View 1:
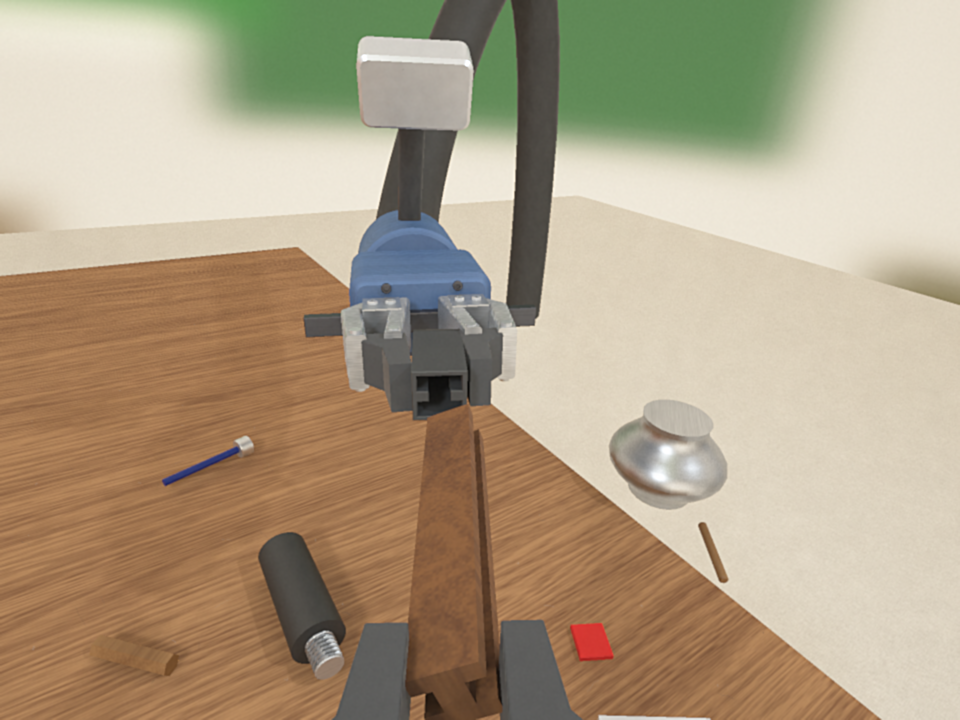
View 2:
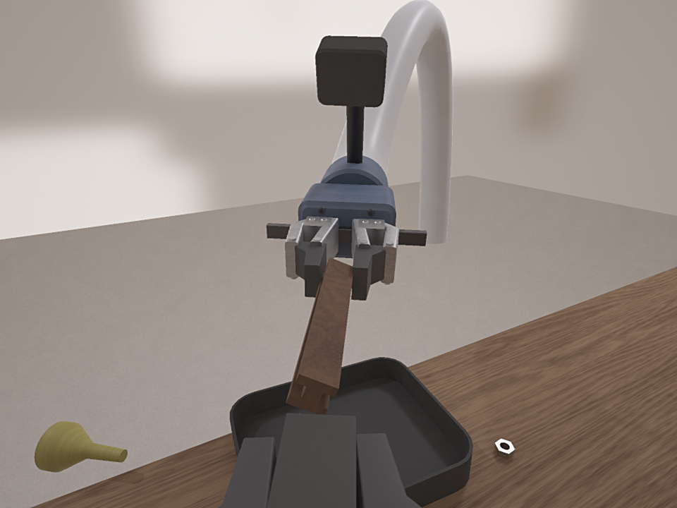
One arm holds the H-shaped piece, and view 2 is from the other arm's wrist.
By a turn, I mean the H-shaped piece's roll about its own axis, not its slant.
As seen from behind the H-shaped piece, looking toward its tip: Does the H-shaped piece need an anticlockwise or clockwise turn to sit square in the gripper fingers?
clockwise

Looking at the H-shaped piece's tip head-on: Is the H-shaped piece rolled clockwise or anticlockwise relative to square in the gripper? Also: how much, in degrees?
21 degrees clockwise
